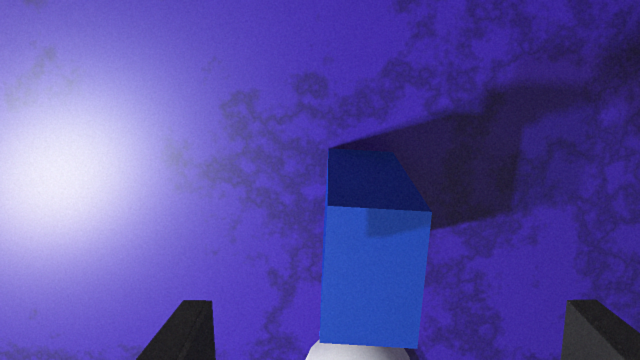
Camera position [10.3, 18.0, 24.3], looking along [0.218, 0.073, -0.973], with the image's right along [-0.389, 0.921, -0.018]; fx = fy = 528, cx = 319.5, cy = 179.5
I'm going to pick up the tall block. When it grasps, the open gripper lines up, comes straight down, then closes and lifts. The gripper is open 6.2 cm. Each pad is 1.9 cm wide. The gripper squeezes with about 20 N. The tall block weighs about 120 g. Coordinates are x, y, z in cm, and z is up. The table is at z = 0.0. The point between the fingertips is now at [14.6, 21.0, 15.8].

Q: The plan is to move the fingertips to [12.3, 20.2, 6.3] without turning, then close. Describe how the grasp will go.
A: The fingers miss it, and close on air.
